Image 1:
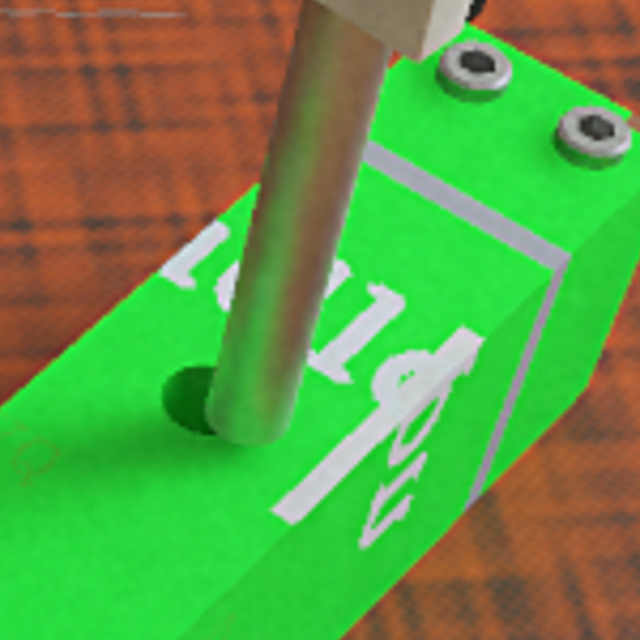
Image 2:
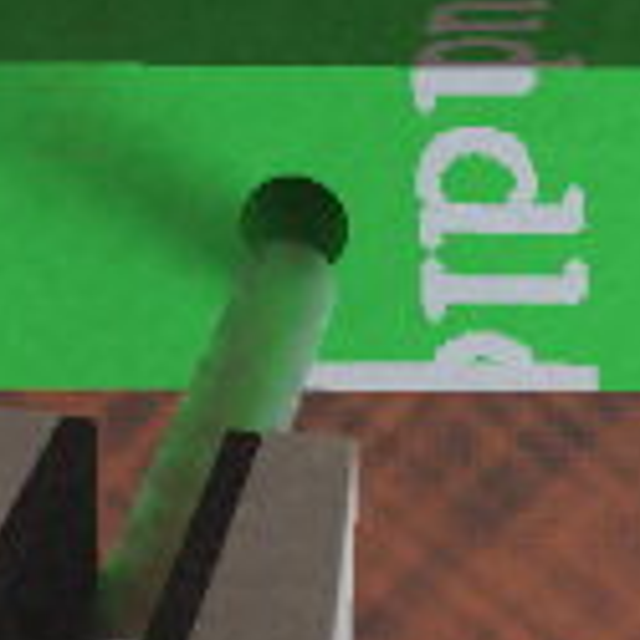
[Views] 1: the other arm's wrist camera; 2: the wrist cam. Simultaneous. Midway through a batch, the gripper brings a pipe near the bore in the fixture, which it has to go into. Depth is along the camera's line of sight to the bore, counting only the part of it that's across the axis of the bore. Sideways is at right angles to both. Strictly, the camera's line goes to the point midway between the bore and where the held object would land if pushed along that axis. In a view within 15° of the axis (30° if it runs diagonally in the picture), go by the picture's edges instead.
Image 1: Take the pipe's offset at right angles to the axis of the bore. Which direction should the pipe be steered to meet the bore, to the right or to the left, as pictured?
It should be steered to the left.
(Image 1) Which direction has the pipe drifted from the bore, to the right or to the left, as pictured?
It has drifted to the right.
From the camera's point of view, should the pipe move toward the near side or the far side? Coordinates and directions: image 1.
Toward the far side.
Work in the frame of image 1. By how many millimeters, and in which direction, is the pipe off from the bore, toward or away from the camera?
1.9 mm toward the camera
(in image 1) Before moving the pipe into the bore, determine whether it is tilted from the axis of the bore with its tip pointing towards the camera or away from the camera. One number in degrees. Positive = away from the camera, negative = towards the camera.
-0.4
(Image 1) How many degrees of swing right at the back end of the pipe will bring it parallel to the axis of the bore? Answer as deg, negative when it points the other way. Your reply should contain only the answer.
+0.6
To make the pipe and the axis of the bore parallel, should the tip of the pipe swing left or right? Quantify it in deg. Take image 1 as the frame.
Left, 0.6°
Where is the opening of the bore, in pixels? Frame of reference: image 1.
(208, 400)
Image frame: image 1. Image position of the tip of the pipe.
(247, 414)
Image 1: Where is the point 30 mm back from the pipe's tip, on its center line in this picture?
(333, 80)
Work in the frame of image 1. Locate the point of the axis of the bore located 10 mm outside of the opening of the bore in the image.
(233, 300)
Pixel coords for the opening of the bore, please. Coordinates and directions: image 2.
(294, 226)
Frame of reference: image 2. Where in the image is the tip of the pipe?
(288, 285)
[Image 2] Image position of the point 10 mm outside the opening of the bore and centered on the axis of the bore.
(271, 282)
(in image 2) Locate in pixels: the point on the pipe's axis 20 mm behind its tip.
(238, 408)
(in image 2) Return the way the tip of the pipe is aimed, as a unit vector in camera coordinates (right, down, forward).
[-0.03, -0.45, 0.89]
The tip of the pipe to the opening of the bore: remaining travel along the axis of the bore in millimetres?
1.4 mm
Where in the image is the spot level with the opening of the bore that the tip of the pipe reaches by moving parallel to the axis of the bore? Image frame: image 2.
(291, 277)
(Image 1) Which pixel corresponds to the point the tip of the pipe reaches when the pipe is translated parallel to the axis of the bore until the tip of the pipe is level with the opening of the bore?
(244, 428)
